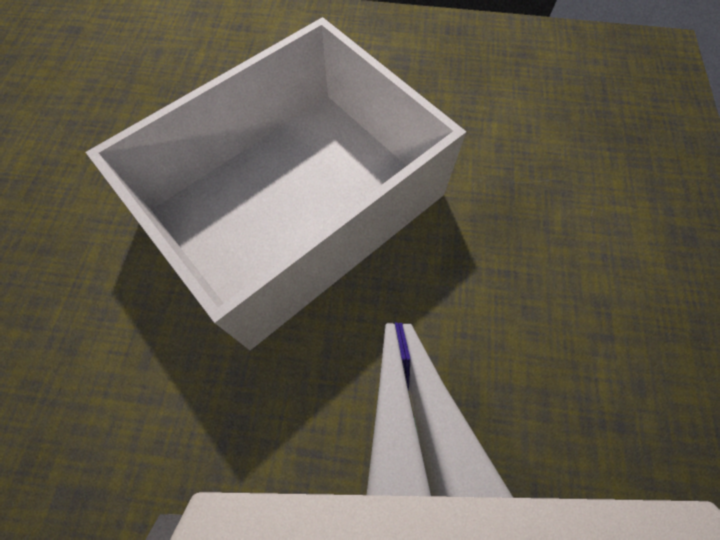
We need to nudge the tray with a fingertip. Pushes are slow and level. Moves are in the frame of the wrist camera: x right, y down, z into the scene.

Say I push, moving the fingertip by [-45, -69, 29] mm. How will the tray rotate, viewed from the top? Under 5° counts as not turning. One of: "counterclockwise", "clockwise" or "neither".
neither

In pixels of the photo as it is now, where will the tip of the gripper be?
[300, 184]

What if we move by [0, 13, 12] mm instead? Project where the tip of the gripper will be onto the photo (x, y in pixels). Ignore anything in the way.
[395, 361]

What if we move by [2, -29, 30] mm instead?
[395, 267]

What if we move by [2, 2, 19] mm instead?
[398, 334]
